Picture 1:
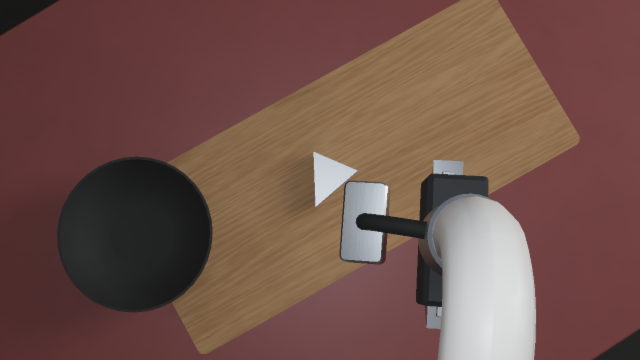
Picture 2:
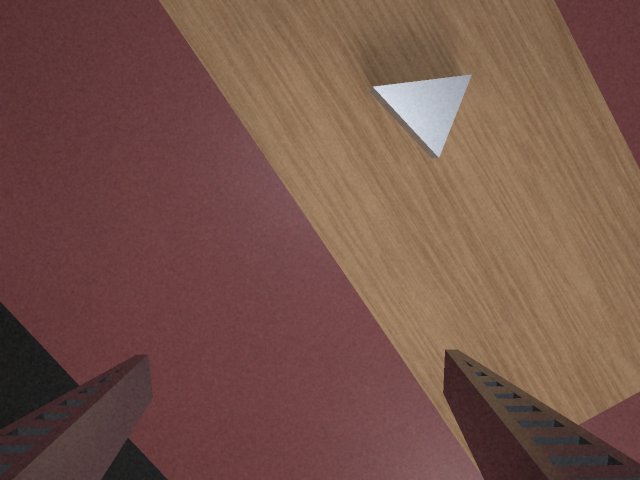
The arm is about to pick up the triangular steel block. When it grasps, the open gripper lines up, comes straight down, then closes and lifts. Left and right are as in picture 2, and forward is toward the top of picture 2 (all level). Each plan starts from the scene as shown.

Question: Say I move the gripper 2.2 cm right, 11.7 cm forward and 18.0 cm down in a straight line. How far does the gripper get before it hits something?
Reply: About 16.5 cm

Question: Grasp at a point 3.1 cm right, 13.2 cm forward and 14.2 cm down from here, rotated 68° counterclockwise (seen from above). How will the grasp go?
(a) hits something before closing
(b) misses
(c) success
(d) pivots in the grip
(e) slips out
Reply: b

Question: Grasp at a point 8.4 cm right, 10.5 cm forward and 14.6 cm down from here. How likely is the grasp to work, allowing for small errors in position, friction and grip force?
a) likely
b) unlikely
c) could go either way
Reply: c

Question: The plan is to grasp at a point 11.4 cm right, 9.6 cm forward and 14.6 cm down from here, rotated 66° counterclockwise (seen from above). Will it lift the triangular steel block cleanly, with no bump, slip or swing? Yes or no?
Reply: No
